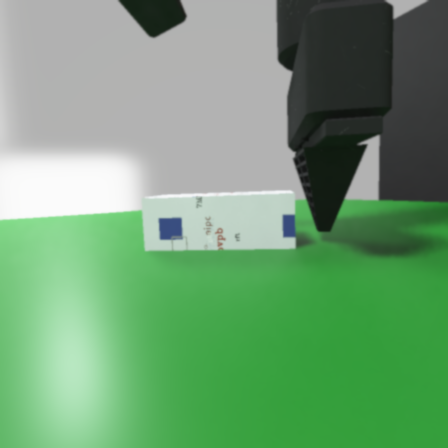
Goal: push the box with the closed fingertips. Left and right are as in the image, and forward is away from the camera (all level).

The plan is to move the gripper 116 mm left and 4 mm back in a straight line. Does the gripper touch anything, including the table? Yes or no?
Yes
